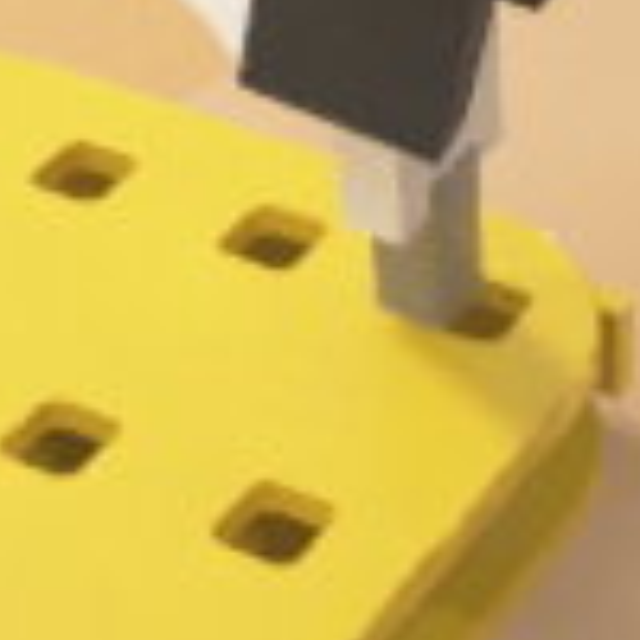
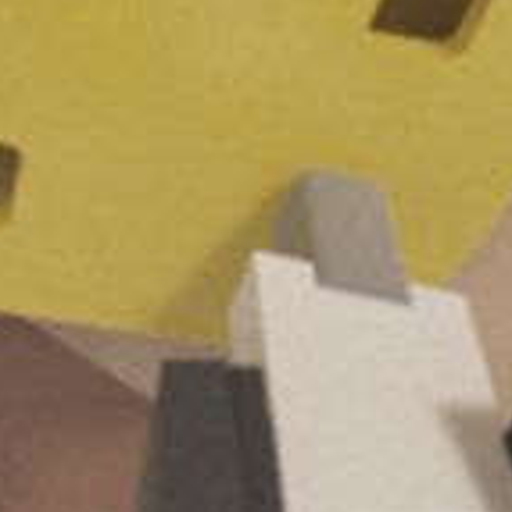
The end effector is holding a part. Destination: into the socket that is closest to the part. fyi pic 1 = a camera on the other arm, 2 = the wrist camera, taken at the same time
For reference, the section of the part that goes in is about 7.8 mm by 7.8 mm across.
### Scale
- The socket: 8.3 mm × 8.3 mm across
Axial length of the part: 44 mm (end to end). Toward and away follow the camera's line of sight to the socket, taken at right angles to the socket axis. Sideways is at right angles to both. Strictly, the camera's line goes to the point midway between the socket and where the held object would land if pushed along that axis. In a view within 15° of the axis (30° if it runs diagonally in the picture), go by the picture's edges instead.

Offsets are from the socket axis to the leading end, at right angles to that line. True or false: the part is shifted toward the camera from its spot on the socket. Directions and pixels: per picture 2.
True
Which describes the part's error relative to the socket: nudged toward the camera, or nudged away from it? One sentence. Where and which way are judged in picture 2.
It's nudged toward the camera.
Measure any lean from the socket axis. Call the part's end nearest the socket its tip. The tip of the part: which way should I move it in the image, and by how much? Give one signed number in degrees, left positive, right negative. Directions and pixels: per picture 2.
4°
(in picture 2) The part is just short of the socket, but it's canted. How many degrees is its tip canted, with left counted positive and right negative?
-4°
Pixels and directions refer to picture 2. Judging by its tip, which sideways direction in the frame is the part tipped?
Right
